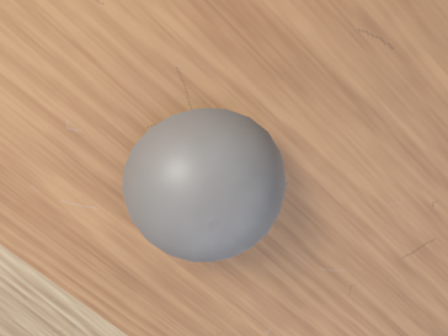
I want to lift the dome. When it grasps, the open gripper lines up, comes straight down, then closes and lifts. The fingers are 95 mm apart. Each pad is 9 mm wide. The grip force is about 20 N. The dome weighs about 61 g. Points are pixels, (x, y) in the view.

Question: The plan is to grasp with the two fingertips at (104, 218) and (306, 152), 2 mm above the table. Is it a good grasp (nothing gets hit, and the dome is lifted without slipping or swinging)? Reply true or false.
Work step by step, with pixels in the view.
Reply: Way in: clear.
The fingers overlap it by 34 mm from their tips.
Width at the pads: 72 mm
Once gripped, the pads press on it about 5° from head-on.
Weight: about 61 g
Center of mass: (206, 197), 1 mm horizontally from the middle of where it's gripped
The pads can hold that.
Answer: true
